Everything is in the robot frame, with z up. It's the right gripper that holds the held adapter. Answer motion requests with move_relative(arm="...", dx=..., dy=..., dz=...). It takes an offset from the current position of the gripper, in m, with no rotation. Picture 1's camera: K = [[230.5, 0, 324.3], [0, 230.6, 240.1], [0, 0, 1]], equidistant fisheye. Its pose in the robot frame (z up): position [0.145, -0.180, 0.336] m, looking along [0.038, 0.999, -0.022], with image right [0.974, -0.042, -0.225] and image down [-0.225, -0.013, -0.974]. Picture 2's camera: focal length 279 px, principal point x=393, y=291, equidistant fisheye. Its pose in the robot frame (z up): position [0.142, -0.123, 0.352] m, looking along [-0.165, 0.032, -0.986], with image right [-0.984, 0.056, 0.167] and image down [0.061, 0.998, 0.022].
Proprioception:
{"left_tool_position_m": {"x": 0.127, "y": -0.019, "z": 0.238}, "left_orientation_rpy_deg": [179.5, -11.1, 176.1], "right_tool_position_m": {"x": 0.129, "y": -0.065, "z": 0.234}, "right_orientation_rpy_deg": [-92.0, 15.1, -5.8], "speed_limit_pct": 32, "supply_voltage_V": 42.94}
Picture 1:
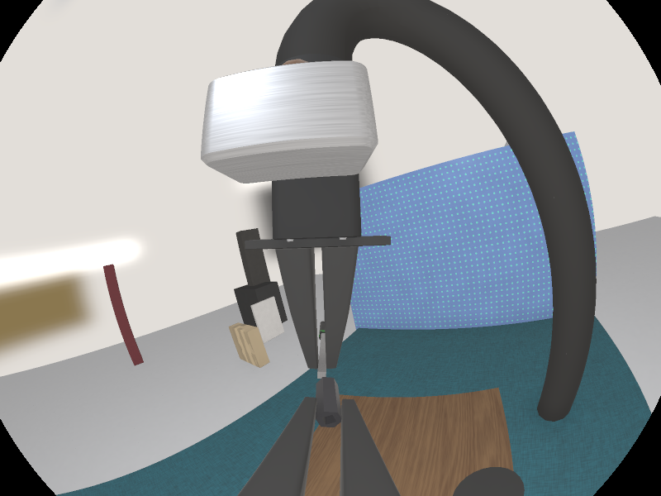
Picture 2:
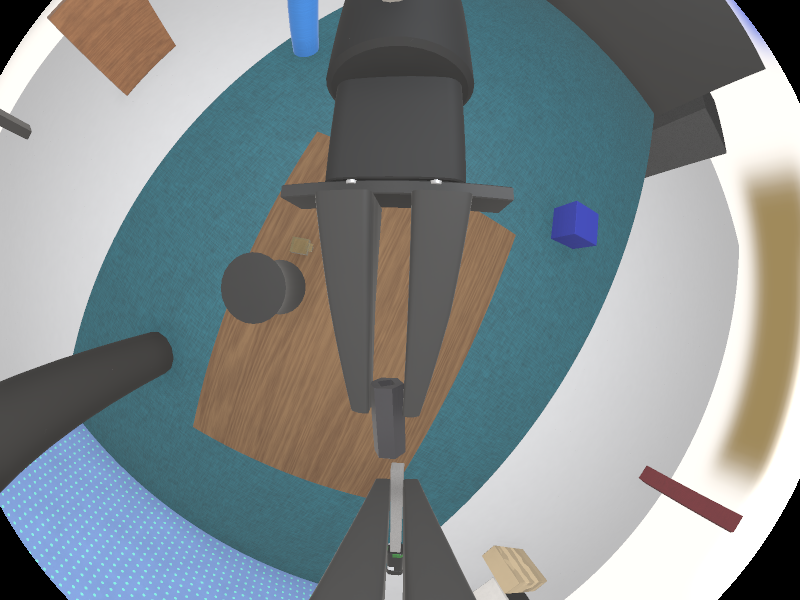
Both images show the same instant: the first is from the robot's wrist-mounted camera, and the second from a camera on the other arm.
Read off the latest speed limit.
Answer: 32%
